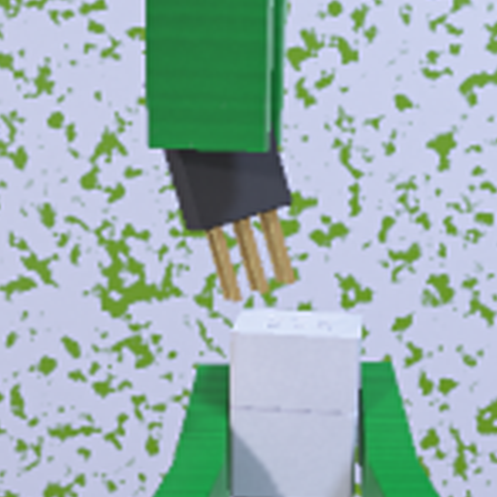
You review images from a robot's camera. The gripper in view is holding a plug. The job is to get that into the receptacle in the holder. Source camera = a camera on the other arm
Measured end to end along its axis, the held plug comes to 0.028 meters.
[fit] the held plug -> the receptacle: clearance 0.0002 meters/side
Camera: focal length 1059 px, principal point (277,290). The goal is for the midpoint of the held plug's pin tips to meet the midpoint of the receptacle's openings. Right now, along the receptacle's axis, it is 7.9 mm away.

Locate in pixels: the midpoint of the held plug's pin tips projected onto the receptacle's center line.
(300,266)
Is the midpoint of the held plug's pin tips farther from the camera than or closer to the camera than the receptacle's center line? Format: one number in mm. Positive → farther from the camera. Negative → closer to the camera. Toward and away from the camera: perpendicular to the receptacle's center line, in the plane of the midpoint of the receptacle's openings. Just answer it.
-16.9
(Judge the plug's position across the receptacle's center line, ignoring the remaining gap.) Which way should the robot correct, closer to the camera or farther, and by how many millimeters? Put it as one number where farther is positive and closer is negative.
+16.9 mm
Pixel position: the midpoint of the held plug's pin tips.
(260,291)
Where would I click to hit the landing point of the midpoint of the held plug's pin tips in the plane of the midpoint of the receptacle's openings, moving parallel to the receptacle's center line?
(258,354)
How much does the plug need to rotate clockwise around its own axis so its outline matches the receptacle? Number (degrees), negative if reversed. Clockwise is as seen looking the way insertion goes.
+24.8
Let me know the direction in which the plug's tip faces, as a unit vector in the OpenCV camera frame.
[0.27, 0.95, 0.16]
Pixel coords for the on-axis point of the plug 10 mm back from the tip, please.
(237,211)
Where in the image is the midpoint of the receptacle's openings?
(299,322)
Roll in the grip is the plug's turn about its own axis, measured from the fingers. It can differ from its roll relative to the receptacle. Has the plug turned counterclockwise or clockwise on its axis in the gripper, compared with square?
Counterclockwise
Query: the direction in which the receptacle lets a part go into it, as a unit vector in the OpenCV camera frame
[-0.03, 0.98, 0.21]
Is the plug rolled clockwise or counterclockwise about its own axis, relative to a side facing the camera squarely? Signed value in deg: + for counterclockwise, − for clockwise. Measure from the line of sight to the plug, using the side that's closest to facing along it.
+15.7
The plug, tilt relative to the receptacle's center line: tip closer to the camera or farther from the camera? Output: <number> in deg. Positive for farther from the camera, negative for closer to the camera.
-2.4
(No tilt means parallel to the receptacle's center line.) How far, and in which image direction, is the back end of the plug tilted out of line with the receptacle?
17.2° to the left
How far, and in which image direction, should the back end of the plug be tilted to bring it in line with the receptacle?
17.2° to the right
